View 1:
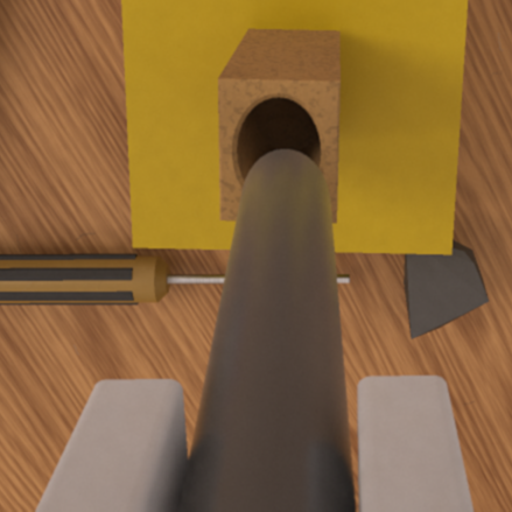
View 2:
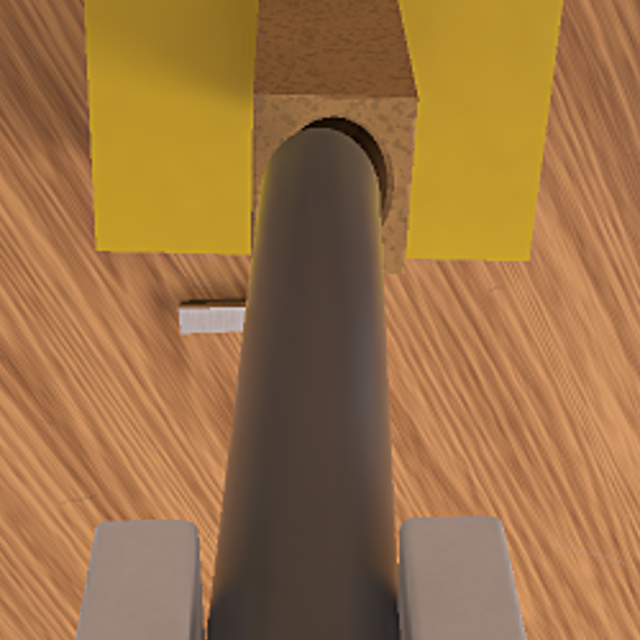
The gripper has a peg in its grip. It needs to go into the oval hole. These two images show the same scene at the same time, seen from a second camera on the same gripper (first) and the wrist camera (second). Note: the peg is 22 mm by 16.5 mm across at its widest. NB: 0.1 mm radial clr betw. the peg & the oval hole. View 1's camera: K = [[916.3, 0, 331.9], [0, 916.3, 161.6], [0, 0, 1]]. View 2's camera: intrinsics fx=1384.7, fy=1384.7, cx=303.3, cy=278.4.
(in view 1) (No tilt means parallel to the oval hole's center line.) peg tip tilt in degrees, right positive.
-2

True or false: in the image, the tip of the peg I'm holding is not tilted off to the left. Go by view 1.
False

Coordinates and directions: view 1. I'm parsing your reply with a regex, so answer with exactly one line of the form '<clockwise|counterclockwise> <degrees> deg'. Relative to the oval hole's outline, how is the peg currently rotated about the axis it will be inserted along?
counterclockwise 2 deg

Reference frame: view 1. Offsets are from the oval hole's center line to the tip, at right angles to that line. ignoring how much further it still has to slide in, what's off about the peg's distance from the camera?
it's too far

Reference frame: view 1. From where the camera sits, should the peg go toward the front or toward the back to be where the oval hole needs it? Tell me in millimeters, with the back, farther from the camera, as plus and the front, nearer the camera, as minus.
-5.1 mm

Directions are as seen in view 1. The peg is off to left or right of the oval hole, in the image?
Right

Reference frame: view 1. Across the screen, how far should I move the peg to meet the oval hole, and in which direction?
3.2 mm to the left
